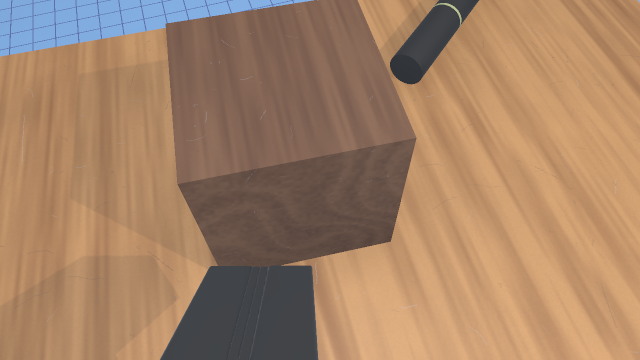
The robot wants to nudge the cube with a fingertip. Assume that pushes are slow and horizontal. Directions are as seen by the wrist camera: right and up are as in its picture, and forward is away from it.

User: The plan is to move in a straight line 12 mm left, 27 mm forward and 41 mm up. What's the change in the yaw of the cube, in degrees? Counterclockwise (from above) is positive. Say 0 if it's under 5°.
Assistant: -18
